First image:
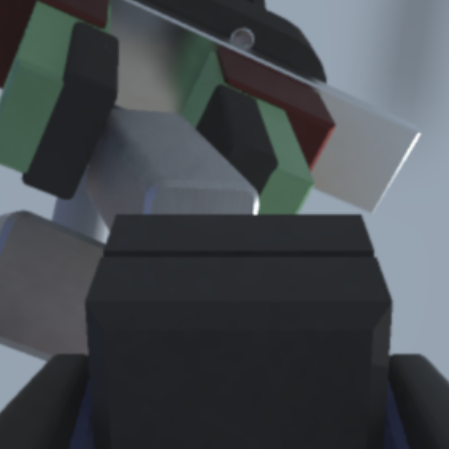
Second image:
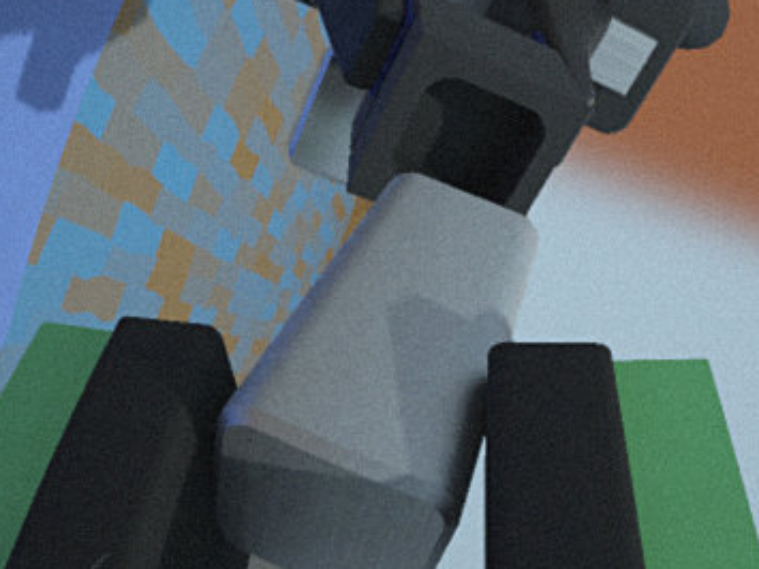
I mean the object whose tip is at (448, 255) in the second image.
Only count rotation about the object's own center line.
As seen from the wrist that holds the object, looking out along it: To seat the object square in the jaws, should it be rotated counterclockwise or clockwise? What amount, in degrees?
Counterclockwise, 16.8°

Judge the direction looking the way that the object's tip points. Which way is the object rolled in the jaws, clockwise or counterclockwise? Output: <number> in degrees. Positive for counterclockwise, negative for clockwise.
-16.8

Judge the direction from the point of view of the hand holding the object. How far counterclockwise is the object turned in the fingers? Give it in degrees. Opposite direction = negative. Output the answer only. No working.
-16.8
